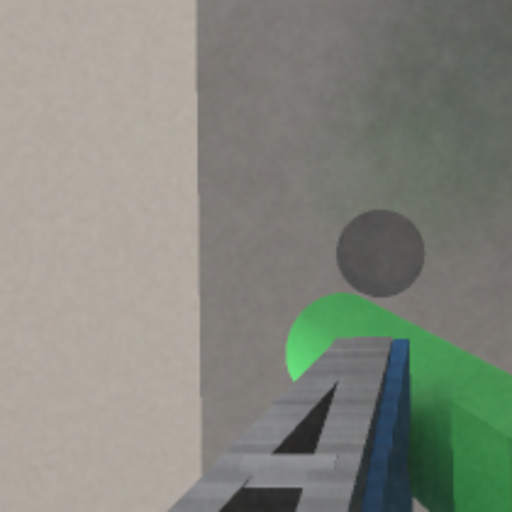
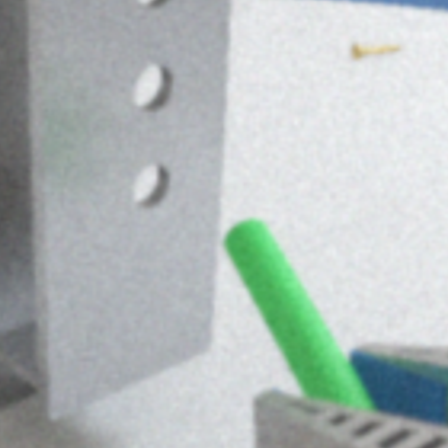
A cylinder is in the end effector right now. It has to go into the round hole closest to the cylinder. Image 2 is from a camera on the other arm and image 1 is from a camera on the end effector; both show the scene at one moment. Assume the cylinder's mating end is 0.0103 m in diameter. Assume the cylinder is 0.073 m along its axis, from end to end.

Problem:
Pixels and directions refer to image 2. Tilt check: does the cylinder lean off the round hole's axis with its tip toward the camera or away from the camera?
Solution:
Away
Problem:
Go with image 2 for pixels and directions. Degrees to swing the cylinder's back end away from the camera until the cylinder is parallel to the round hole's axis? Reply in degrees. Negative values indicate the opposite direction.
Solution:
10
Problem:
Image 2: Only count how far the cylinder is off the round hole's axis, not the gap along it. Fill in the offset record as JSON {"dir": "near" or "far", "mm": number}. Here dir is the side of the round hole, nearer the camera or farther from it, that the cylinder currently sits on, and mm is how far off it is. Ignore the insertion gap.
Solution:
{"dir": "far", "mm": 1}
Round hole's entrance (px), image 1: [380, 253]
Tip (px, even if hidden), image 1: [335, 345]
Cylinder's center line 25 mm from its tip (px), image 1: [399, 391]
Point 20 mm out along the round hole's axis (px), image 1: [358, 317]
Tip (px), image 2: [243, 233]
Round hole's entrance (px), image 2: [152, 186]
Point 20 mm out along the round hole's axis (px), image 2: [212, 219]
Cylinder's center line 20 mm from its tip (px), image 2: [280, 297]
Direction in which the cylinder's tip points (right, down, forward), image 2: [-0.25, -0.71, 0.66]
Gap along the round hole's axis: 28 mm
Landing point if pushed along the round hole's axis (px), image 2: [156, 186]
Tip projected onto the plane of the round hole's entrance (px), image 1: [370, 251]
